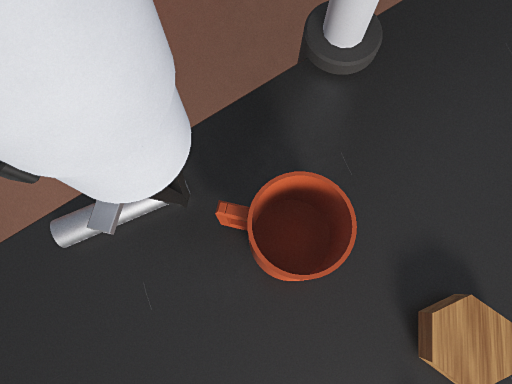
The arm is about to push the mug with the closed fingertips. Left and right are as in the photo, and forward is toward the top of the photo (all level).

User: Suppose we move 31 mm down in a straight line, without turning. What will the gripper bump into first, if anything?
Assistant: Nothing
